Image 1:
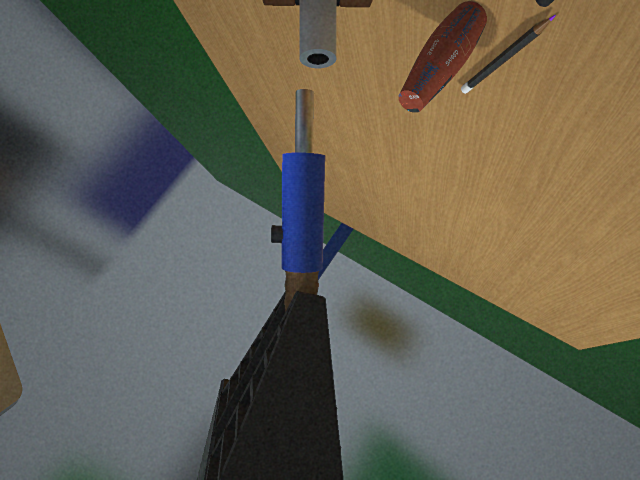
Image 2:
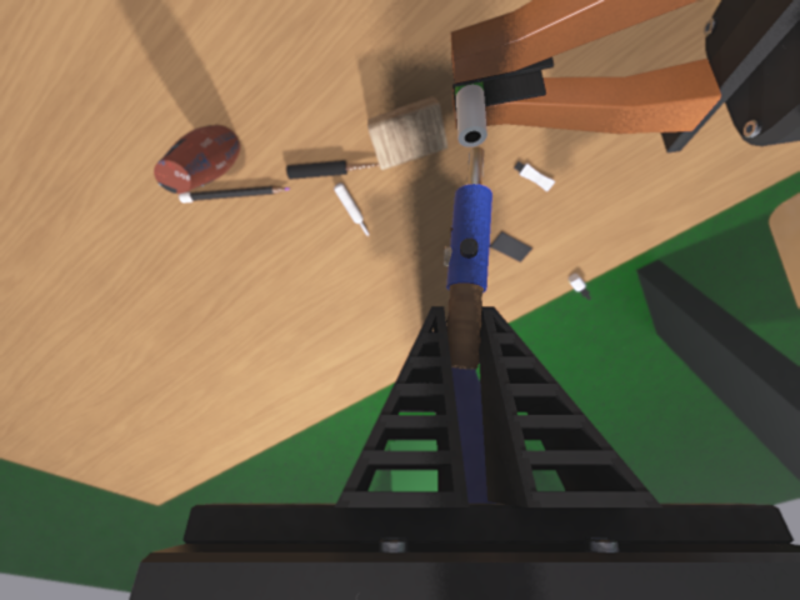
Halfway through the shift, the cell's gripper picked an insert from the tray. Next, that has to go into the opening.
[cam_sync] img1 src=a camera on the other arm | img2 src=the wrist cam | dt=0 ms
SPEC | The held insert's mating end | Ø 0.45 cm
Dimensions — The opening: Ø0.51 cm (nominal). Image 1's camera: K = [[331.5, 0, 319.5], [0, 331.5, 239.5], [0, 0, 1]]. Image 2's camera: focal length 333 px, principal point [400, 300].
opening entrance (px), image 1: [317, 59]
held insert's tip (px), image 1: [304, 91]
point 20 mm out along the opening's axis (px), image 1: [318, 142]
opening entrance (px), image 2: [472, 137]
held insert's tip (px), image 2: [476, 151]
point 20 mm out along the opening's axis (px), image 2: [476, 193]
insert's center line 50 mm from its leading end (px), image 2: [464, 314]
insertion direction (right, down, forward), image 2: [0.00, -0.96, 0.27]
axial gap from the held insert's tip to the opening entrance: 8.1 mm
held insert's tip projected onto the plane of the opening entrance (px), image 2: [475, 129]
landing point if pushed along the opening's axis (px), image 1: [304, 57]
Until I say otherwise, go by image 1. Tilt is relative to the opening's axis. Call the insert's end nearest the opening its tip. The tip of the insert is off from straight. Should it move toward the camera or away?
away
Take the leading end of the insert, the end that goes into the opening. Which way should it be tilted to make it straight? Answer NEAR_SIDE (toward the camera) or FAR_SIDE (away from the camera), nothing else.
FAR_SIDE
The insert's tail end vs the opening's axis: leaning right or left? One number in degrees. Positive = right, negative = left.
-1
